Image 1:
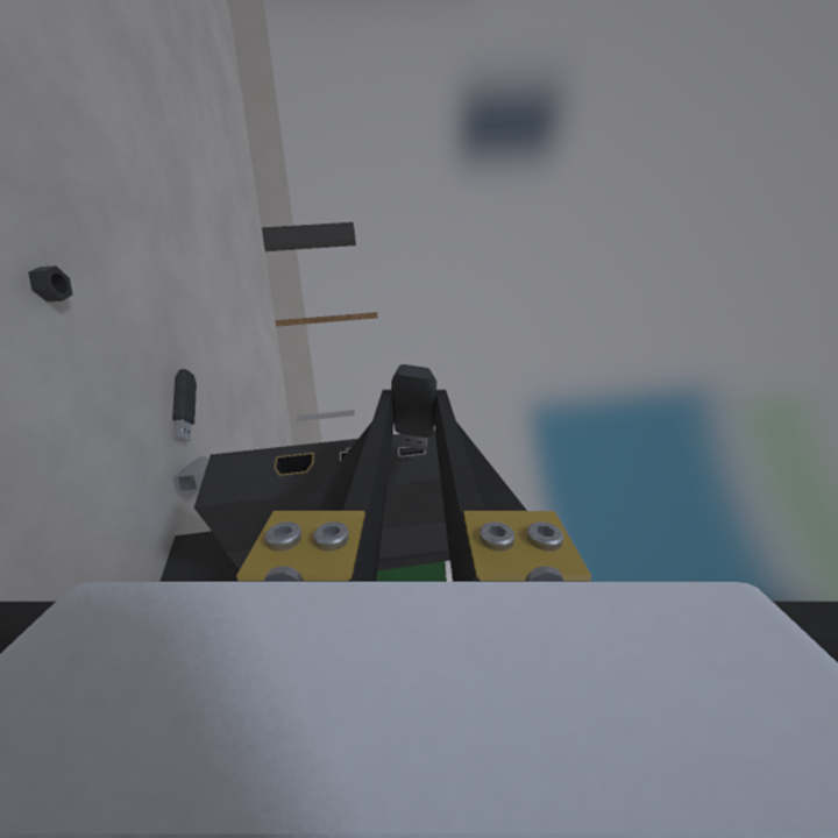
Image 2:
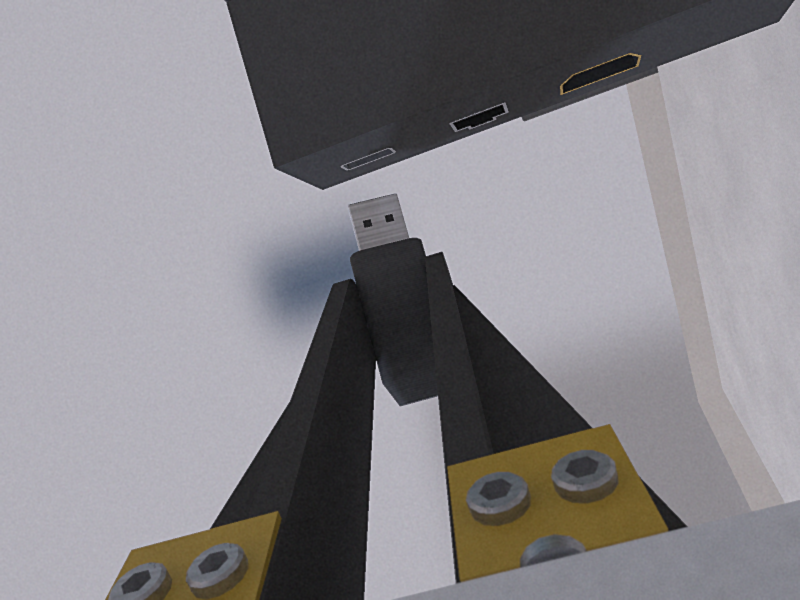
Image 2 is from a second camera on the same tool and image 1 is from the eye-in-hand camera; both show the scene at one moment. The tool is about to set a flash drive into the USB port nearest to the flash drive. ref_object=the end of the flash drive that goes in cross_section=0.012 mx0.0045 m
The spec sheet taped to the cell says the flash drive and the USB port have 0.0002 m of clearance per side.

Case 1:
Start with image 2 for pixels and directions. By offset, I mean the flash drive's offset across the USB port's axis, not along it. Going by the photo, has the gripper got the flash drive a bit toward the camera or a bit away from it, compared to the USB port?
A bit toward the camera, 5.4 mm.

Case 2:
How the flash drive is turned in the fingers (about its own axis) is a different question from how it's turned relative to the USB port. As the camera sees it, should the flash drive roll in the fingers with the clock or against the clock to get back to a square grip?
against the clock

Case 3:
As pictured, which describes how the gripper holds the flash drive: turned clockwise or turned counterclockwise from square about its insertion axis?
It's held turned clockwise from square.

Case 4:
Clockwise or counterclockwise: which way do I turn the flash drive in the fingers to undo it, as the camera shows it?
counterclockwise

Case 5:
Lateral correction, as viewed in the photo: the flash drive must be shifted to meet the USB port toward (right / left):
Right

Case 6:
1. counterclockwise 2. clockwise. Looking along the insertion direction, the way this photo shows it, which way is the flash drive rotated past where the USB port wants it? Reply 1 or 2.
2

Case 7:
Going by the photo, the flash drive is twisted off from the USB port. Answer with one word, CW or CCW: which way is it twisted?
CW

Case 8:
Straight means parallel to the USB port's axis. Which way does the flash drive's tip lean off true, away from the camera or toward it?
Away
